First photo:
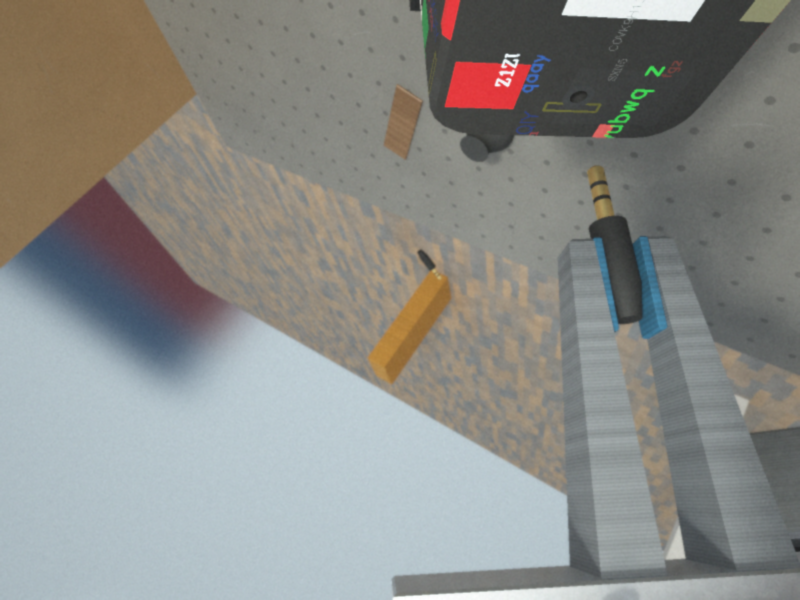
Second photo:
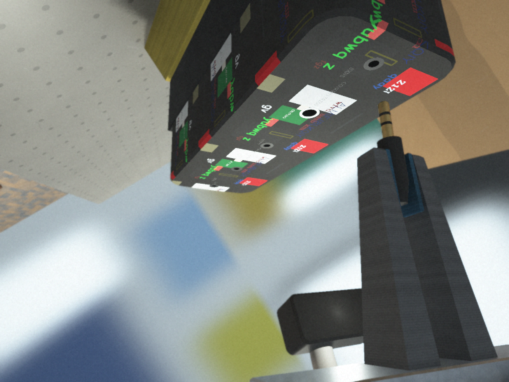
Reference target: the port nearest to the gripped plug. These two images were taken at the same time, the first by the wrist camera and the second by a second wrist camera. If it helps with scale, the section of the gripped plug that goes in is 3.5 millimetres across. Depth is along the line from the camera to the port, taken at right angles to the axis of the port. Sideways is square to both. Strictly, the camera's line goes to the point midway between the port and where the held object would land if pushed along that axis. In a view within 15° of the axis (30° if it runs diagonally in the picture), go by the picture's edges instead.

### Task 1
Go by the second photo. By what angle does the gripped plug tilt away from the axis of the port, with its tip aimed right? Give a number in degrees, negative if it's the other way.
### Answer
0
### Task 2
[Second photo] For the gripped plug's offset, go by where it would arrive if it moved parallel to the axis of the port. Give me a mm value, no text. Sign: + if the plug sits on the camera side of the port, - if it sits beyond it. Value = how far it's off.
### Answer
2.7
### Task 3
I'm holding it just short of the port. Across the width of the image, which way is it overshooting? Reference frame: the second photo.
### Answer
To the right.
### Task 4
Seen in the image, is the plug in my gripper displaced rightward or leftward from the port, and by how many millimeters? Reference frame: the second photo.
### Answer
Rightward, 1.0 mm
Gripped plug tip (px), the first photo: [594, 168]
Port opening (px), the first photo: [578, 96]
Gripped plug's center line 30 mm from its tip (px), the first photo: [623, 296]
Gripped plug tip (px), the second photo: [382, 102]
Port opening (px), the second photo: [373, 63]
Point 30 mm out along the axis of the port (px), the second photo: [385, 140]
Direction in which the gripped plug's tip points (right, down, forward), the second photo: [-0.03, -0.95, 0.30]
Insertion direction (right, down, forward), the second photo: [-0.03, -0.95, 0.30]
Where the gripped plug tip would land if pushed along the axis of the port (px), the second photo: [375, 58]
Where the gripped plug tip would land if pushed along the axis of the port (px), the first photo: [580, 104]
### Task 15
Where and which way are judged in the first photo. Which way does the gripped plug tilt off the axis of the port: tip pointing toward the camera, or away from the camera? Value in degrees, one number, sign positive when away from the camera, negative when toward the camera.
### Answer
0
